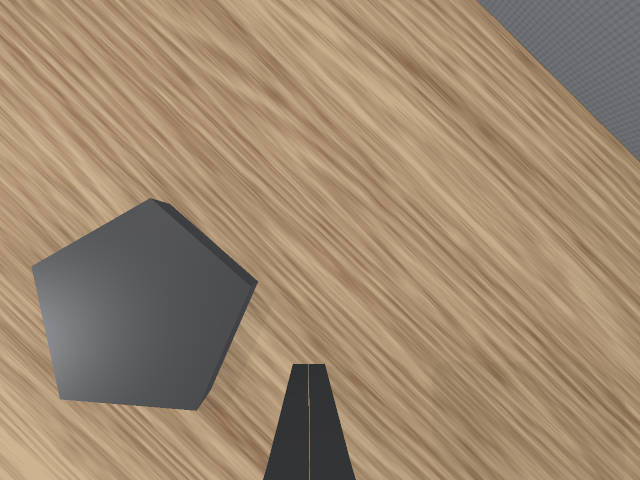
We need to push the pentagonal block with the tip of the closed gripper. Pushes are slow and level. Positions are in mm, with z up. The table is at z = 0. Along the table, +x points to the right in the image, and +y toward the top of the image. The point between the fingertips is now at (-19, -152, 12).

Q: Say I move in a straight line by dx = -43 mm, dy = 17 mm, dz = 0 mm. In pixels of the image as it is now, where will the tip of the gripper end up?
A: (199, 328)

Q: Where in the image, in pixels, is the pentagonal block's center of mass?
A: (149, 307)

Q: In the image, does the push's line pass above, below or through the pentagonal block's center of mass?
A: Through it

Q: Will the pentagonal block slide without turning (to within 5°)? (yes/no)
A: yes
